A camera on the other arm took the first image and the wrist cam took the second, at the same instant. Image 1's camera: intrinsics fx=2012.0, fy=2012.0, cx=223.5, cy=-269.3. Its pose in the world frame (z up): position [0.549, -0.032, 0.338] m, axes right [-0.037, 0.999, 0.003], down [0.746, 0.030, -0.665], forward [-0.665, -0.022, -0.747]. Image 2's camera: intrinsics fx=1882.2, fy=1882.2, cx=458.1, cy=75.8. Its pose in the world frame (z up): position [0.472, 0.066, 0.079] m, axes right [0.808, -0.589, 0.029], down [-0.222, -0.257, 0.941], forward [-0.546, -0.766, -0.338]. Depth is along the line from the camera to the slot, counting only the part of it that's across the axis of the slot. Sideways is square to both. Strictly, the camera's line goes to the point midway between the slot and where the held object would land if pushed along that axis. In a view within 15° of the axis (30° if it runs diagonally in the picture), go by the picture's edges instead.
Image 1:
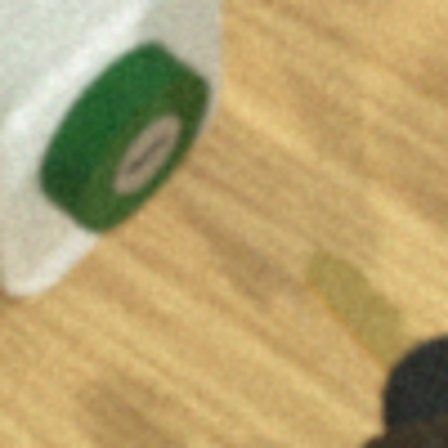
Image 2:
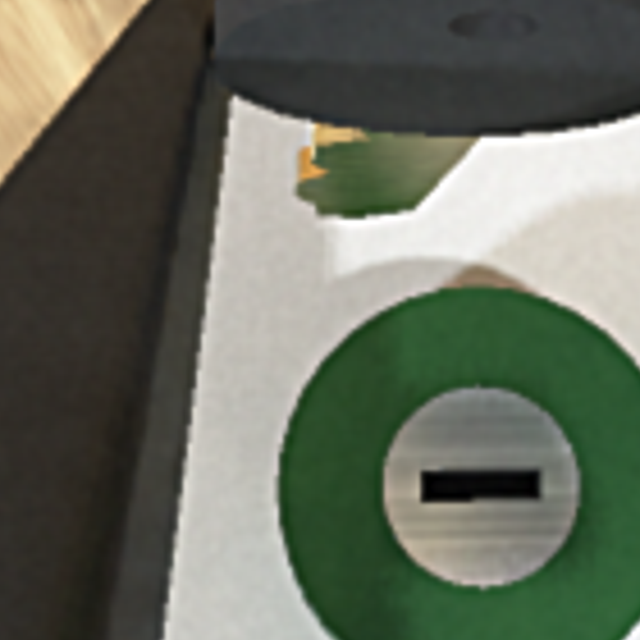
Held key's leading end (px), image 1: [313, 253]
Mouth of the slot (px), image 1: [147, 154]
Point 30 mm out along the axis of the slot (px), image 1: [294, 272]
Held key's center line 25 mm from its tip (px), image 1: [420, 368]
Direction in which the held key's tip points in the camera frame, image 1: [-0.62, -0.55, 0.56]
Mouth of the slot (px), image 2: [481, 485]
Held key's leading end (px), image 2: [338, 203]
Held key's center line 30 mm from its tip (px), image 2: [442, 63]
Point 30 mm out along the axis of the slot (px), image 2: [514, 416]
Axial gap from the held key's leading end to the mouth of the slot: 25.8 mm
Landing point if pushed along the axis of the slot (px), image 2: [340, 296]
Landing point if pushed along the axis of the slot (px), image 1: [191, 157]

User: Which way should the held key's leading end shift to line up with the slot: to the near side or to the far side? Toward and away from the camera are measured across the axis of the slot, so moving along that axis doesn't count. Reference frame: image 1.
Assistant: Near side

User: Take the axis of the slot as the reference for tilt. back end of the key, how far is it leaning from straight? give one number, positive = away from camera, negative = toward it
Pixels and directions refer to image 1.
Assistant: -6.5°

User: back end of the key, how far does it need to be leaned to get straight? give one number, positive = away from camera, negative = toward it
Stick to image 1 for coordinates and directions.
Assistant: +6.5°

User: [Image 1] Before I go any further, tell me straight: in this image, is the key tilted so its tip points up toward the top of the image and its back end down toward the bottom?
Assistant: Yes

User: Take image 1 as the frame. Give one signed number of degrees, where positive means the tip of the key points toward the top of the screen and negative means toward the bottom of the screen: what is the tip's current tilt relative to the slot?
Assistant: 8.0

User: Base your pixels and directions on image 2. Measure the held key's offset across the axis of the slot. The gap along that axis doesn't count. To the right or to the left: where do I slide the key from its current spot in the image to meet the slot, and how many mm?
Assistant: To the right, 10.7 mm

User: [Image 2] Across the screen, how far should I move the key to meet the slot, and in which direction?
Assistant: 10.7 mm to the right
